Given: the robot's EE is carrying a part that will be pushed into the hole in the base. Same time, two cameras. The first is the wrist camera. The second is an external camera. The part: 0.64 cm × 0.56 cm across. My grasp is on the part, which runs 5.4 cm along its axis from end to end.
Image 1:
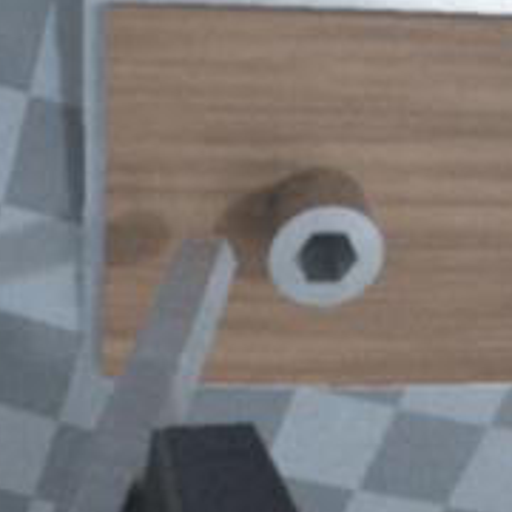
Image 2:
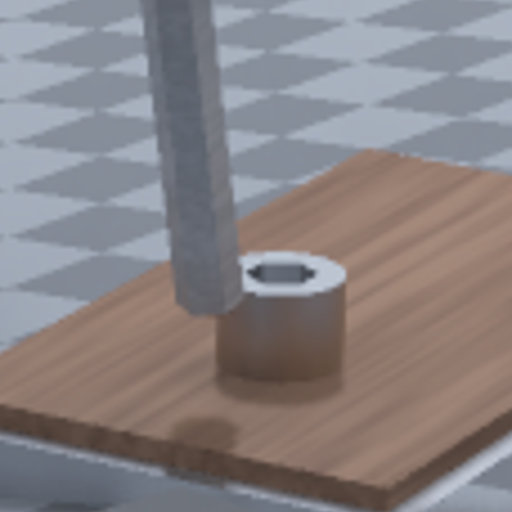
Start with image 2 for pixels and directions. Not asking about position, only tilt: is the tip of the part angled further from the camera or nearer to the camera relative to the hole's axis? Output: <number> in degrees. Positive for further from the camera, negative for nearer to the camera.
10
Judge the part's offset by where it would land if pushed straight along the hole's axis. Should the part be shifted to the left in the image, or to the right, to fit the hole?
It should be shifted to the right.
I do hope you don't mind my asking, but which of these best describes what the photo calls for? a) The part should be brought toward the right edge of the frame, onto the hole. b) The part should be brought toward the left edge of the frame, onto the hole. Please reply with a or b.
a
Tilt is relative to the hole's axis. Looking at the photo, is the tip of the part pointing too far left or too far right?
It's pointing too far right.
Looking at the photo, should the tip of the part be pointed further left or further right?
It should be pointed further left.
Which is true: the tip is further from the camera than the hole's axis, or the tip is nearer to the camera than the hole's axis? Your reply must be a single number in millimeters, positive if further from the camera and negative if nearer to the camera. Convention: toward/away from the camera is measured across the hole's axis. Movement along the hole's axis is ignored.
-11
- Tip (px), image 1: (206, 255)
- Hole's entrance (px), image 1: (326, 257)
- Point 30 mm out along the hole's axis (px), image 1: (367, 460)
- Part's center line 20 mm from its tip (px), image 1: (161, 372)
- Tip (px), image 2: (210, 303)
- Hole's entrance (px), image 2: (281, 273)
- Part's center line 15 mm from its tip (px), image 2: (194, 161)
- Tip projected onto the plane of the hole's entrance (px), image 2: (210, 311)
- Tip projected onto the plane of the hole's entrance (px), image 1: (206, 251)
